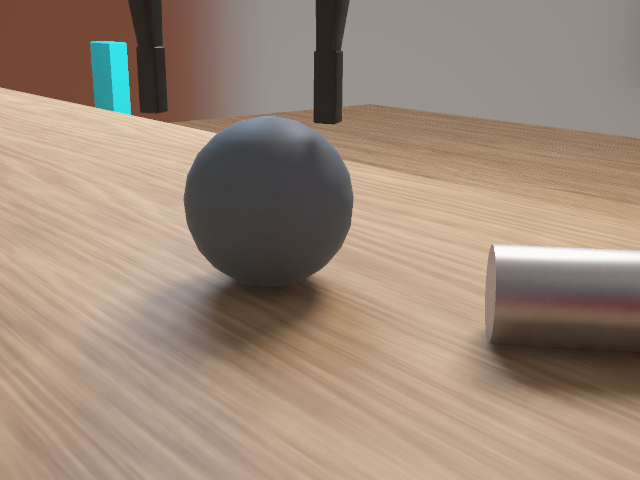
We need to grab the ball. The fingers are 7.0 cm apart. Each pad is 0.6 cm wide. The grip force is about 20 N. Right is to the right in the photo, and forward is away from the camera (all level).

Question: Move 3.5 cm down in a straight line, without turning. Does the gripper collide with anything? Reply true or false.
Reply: true
